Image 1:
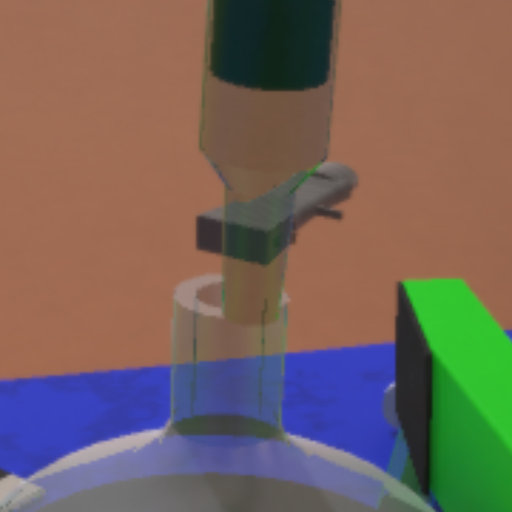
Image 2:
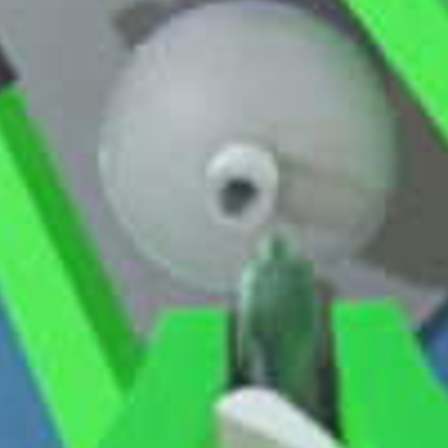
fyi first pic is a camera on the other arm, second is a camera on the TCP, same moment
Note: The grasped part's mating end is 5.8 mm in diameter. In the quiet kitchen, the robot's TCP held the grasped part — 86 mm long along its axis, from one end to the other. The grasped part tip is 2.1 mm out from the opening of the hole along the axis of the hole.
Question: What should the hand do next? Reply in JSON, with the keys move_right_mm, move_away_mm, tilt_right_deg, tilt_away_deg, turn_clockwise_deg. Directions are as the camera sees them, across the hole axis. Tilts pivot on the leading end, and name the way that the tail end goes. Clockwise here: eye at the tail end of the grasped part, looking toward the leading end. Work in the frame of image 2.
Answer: {"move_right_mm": -6.5, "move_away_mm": -6.1, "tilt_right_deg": -3, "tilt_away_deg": -1, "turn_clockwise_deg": 0}
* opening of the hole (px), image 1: [230, 295]
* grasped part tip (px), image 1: [250, 313]
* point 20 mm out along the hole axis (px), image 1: [240, 72]
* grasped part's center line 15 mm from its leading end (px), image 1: [264, 140]
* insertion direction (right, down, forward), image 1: [-0.03, 0.95, 0.33]
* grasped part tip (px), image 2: [277, 250]
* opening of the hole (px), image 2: [239, 197]
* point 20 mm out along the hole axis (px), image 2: [230, 237]
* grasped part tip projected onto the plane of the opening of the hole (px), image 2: [277, 245]
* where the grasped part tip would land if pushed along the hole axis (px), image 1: [249, 337]
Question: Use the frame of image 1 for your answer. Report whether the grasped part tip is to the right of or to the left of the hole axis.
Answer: right
